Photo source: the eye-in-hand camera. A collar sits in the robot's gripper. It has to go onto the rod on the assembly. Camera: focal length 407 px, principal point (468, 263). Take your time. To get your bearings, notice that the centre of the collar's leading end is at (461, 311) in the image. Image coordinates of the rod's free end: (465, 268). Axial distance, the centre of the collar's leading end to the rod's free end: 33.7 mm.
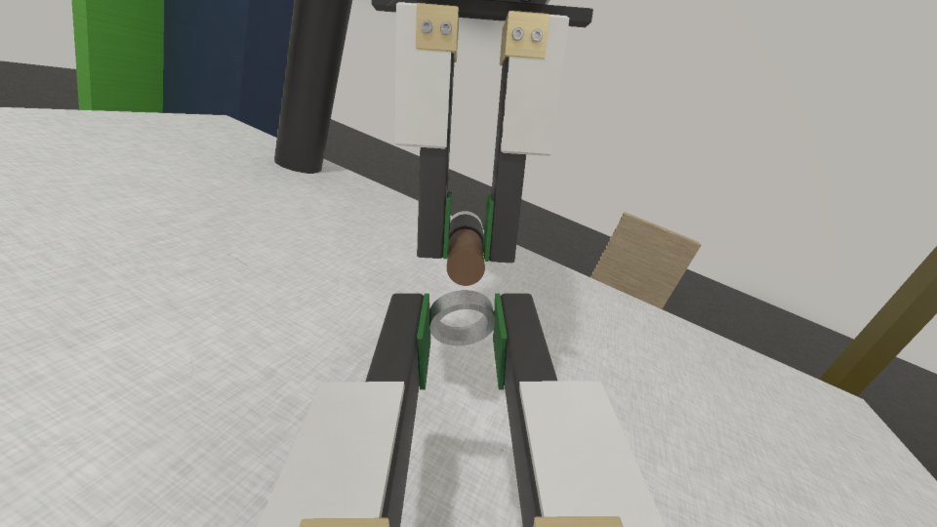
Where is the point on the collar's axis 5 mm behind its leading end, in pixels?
(462, 320)
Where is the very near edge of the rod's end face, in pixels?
(465, 249)
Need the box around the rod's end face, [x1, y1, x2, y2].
[446, 249, 485, 285]
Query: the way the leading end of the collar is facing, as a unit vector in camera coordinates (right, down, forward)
[-0.12, -0.67, 0.73]
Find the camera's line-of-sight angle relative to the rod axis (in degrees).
21°
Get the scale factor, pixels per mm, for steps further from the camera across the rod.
1.9
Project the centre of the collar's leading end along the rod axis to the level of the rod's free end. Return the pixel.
(461, 280)
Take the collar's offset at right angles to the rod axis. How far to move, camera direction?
6.6 mm toward the camera.
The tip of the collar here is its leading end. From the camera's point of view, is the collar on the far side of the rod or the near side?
The far side
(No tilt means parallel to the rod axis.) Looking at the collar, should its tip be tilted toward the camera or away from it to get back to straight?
away
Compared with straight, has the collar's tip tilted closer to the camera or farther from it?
Closer to the camera.
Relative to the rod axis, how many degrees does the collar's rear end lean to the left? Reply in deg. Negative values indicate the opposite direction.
-6
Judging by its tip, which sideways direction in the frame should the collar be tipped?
Right
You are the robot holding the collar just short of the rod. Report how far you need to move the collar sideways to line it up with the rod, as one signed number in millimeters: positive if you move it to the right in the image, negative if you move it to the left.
+2.3 mm
